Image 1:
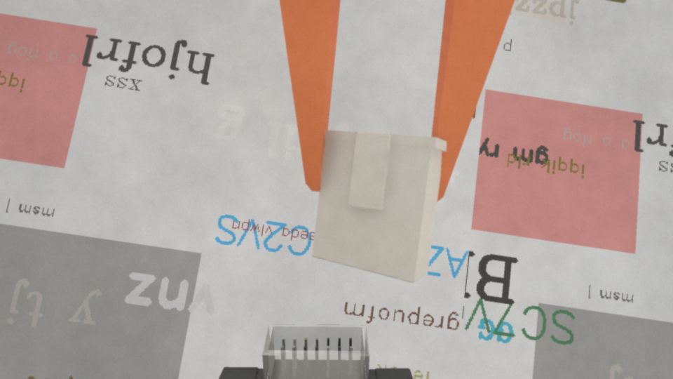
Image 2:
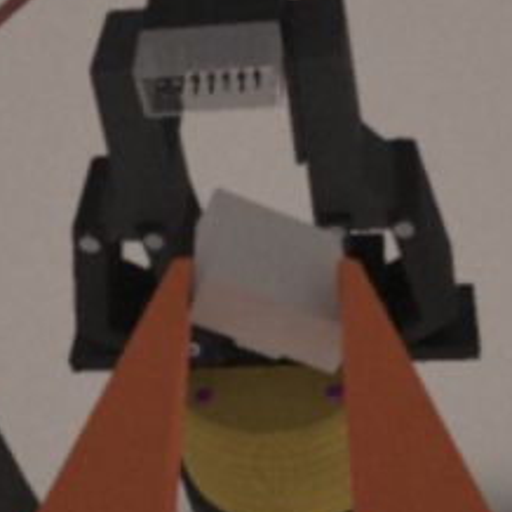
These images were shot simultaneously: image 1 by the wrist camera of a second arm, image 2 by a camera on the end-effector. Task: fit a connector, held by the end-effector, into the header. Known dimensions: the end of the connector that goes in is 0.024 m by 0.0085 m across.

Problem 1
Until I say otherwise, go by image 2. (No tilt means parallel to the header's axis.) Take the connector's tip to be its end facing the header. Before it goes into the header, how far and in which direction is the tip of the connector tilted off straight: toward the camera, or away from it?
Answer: 18.8° away from the camera
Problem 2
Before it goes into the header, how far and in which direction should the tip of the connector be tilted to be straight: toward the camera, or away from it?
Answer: 18.8° toward the camera
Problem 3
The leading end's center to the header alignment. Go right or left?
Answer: left
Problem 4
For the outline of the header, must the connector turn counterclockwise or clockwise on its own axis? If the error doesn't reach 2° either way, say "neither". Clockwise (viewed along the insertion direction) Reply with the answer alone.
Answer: counterclockwise
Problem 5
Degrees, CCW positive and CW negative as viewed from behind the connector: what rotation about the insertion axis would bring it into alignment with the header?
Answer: 32.2°
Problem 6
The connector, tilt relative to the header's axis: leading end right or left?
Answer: left
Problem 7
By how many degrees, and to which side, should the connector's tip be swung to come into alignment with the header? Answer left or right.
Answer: 2.2 degrees, right
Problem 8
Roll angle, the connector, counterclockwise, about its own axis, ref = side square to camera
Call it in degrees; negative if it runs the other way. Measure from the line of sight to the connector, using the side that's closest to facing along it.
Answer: -27.4
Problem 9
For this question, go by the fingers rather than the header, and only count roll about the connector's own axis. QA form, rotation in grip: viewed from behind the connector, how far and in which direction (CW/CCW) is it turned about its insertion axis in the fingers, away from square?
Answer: 24.9° CW
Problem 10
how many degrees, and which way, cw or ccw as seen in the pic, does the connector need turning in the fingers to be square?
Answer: 24.9° ccw
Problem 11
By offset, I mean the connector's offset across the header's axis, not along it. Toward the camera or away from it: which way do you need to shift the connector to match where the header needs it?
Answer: Toward
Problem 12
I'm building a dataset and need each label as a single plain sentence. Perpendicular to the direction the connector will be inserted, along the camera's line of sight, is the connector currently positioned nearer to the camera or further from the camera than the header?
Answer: It is positioned further from the camera.
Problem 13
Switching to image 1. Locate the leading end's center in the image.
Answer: (367, 266)
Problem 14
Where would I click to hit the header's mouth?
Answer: (316, 338)
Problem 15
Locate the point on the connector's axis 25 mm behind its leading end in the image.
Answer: (382, 151)
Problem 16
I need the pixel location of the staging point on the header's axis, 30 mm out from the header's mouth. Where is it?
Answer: (316, 236)
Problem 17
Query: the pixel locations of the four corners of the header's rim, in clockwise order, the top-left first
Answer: (273, 326), (361, 327), (364, 350), (268, 350)
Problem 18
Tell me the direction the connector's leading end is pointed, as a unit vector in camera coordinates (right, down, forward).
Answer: [-0.12, 0.99, 0.06]
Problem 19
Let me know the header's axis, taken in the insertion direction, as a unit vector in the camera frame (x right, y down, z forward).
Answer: [-0.01, 0.93, 0.36]
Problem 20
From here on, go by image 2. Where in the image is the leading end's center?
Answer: (268, 229)
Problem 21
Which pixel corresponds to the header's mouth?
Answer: (208, 92)
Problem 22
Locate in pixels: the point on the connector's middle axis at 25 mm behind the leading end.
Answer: (272, 312)
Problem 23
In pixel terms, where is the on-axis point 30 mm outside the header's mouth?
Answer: (193, 211)
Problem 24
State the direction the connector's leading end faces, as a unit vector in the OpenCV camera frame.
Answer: [-0.03, -0.54, 0.84]
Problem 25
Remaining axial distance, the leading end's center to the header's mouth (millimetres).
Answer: 27.5 mm
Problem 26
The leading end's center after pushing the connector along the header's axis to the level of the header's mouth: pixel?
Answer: (275, 121)
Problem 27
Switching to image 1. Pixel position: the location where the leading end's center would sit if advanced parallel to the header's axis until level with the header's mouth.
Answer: (363, 363)
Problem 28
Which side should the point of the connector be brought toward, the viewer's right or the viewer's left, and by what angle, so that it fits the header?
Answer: The viewer's right, 5.7°
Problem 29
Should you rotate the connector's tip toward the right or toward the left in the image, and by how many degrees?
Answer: Toward the right, 5.7°
